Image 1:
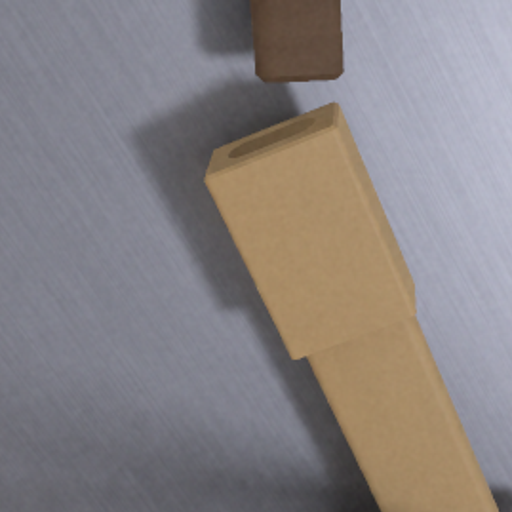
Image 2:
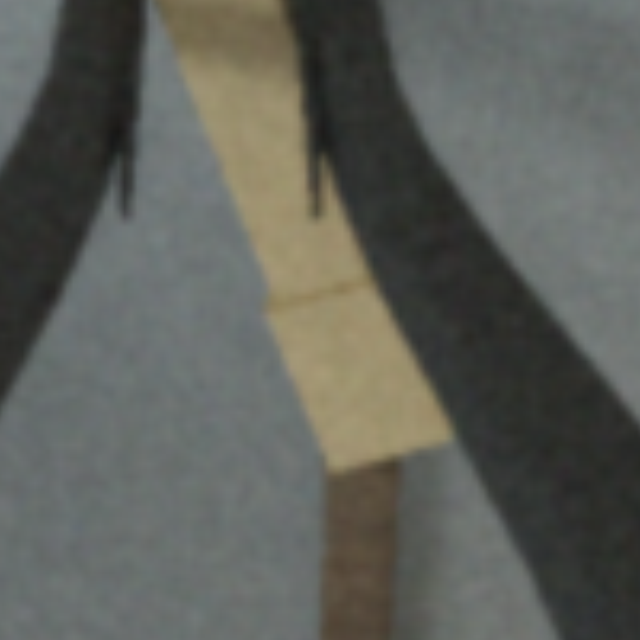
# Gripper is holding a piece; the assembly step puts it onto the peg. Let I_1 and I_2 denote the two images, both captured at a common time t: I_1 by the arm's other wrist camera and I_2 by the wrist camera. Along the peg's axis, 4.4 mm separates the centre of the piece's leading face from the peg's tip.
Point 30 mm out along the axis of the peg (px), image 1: [321, 410]
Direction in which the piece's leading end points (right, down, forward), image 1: [-0.35, -0.77, -0.53]
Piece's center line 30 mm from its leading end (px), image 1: [402, 427]
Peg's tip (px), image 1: [300, 79]
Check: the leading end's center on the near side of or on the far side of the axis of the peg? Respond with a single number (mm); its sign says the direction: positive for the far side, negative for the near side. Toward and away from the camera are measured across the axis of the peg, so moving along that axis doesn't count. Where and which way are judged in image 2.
-1.8
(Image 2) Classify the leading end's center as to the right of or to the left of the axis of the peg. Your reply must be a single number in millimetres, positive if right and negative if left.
+2.8
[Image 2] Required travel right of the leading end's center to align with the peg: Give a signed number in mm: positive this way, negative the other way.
-2.8
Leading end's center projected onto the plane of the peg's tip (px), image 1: [267, 83]
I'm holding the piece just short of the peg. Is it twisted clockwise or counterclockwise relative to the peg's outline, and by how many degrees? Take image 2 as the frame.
Counterclockwise, 12 degrees.
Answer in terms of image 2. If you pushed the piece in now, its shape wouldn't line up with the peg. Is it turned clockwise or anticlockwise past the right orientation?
It's turned anticlockwise past it.
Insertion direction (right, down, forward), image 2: [0.01, 0.90, 0.44]
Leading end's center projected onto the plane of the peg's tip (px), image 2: [390, 467]
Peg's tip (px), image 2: [361, 452]
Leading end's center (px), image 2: [391, 432]
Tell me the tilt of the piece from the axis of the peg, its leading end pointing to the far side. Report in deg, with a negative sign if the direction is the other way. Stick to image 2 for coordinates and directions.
-5
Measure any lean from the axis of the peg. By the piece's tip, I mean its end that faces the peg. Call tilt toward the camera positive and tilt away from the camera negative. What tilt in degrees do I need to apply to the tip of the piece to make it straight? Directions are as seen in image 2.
-5°
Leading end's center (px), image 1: [271, 138]
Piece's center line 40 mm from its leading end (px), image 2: [247, 66]
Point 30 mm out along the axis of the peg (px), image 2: [370, 195]
